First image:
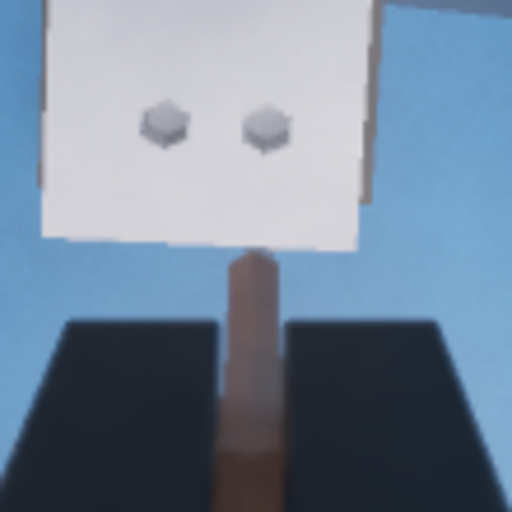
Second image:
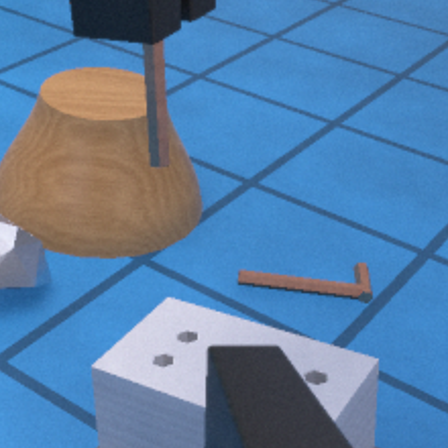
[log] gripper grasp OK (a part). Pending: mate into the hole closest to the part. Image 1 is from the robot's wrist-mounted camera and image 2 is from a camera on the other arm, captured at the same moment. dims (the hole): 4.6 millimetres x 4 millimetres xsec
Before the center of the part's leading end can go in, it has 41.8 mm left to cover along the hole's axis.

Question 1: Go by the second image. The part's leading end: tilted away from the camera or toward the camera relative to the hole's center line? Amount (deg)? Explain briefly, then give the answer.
If it were straight, the part would be seen about 66° from end-on
It's seen about 66° from end-on
Its back end leans 66 - 66 = 0°
Final answer: 0 degrees
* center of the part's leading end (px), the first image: (253,275)
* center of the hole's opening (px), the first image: (267,130)
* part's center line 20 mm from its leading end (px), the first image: (252,385)
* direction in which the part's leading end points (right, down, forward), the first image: [0.00, -0.20, 0.98]
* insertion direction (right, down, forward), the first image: [0.00, -0.20, 0.98]
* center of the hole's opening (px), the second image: (163,359)
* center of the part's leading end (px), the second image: (159,164)
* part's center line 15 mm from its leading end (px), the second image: (155,84)
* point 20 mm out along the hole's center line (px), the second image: (158,271)
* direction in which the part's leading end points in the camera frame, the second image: [0.09, 0.90, 0.43]
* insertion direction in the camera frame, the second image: [0.09, 0.90, 0.43]
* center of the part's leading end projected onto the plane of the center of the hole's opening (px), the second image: (170,358)
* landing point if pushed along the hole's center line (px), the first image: (255,119)
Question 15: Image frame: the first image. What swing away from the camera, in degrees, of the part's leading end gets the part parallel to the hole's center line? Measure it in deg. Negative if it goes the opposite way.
0
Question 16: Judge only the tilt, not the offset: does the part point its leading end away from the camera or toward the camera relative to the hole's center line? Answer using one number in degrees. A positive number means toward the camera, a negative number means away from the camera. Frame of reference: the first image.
0
